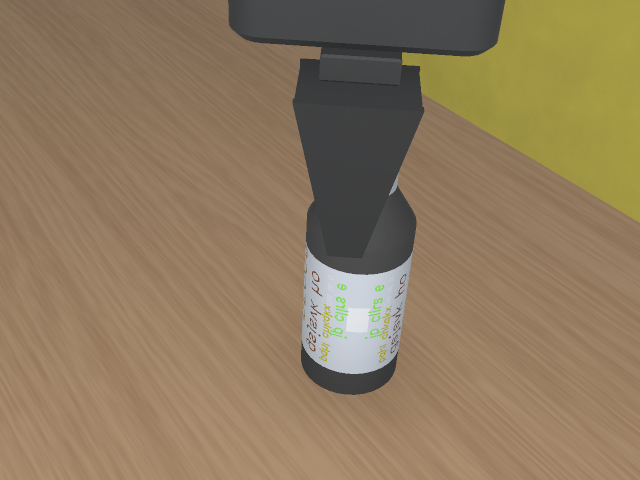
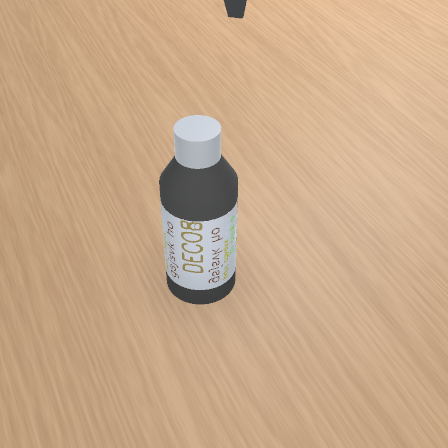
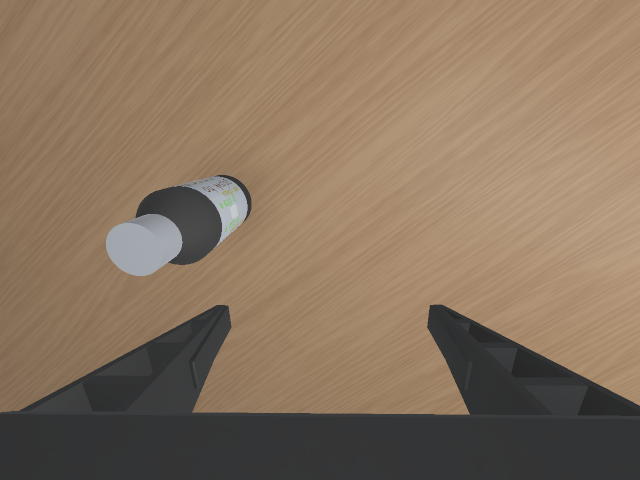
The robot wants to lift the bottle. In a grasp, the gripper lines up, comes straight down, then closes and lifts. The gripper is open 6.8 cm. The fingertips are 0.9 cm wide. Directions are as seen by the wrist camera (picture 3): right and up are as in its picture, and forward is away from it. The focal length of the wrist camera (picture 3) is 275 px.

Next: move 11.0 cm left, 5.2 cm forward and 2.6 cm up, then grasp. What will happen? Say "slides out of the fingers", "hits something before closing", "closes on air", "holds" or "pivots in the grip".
holds
